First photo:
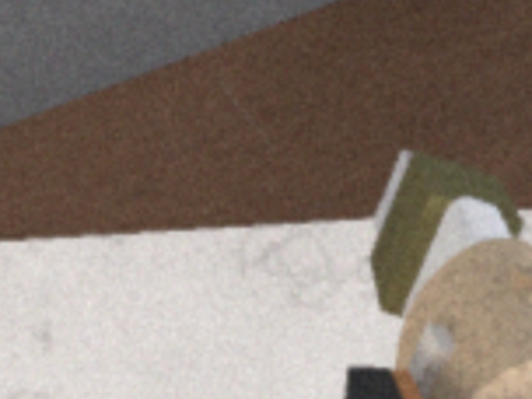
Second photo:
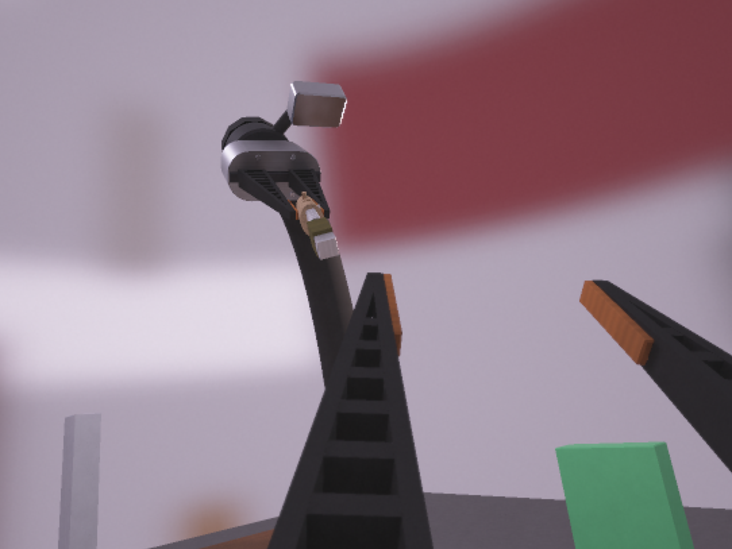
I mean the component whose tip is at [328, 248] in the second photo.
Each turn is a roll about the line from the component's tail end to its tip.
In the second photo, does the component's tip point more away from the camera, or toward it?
Toward
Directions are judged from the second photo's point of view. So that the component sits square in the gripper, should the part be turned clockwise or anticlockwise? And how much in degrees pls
Clockwise, 15 degrees
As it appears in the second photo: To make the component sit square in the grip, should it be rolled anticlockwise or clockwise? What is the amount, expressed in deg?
Clockwise, 15 degrees
